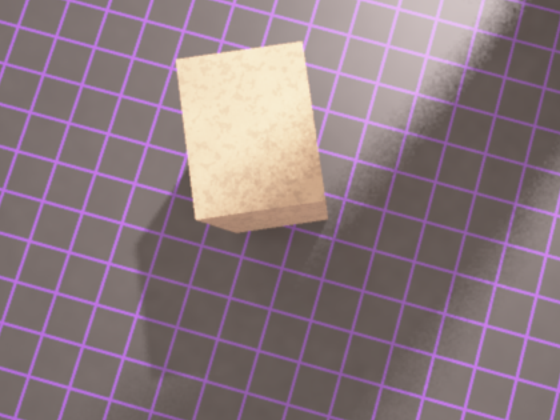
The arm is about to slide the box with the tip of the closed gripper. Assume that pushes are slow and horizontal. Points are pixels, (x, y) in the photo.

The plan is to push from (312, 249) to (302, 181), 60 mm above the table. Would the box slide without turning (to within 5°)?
No
